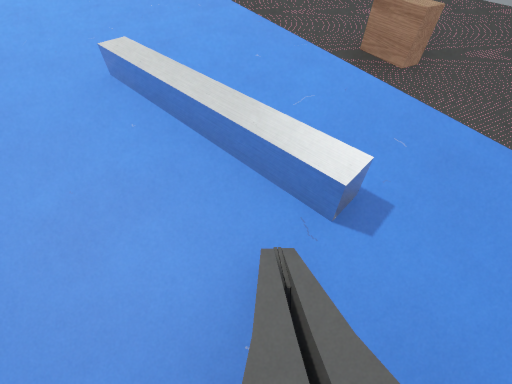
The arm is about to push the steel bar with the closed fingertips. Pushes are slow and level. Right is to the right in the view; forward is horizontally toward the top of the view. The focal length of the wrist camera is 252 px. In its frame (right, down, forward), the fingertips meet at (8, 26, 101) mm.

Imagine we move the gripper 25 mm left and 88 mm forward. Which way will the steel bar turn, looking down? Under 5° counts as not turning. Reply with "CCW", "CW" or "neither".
CCW

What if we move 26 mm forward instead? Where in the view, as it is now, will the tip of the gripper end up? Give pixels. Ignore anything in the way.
(273, 207)
